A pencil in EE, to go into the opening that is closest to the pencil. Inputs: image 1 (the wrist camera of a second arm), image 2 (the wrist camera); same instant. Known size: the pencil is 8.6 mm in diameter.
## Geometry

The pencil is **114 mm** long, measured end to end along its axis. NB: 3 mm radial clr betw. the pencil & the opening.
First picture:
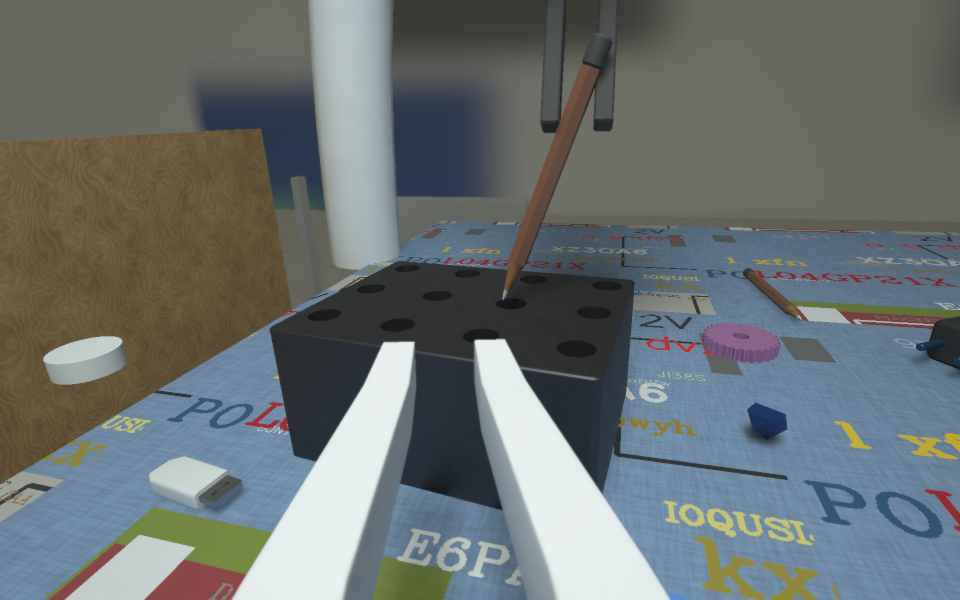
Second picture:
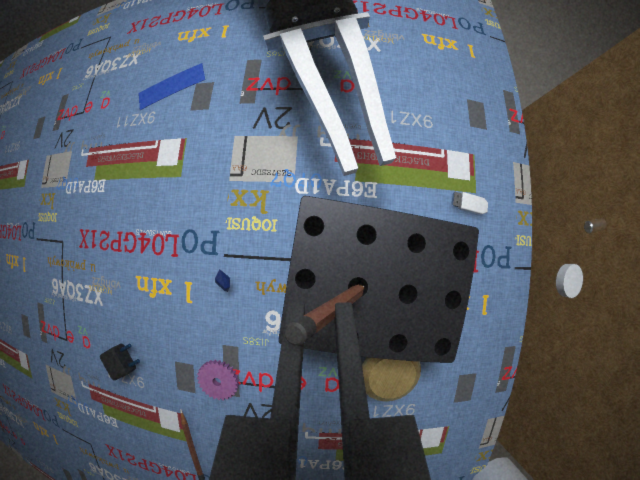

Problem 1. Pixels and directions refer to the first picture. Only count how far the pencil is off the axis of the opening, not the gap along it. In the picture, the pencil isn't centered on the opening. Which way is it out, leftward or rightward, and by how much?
Leftward, 3.6 mm
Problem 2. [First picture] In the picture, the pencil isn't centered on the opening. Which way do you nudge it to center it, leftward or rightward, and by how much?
Rightward, 3.6 mm
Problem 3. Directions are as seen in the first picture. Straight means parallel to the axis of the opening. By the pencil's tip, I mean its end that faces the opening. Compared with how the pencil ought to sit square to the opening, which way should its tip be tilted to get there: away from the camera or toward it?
Toward it
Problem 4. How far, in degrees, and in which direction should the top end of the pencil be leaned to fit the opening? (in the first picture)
20° to the left
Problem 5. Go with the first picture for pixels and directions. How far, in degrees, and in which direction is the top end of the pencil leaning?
20° to the right
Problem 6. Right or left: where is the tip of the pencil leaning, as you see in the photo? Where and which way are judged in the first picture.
left
